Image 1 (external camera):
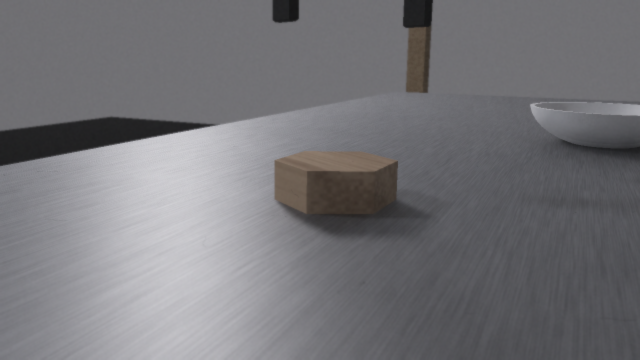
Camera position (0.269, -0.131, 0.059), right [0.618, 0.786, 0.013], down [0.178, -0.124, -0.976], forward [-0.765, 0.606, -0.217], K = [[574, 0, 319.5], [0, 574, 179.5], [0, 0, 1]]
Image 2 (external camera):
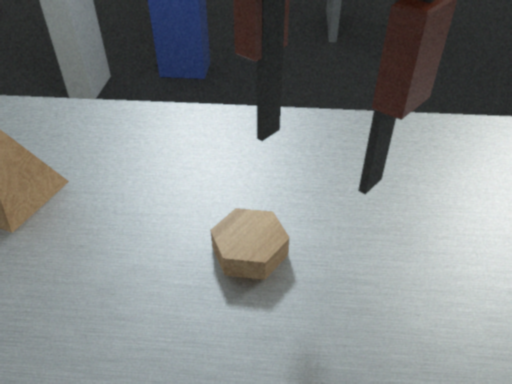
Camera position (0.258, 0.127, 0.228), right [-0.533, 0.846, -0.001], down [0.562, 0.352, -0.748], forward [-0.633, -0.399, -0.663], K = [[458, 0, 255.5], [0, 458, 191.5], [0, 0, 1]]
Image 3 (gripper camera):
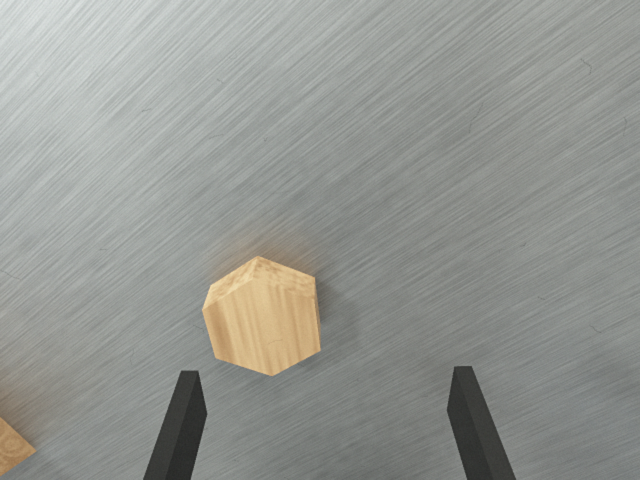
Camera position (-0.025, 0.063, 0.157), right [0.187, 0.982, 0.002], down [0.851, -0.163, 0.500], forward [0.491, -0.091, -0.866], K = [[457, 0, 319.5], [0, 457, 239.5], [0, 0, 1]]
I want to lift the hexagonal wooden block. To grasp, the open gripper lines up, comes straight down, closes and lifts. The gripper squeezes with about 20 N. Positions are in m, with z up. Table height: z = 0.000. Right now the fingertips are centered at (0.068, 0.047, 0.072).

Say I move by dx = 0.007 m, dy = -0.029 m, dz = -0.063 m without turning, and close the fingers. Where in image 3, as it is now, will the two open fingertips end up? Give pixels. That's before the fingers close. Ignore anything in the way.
(174, 287) and (337, 284)

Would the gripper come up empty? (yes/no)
no
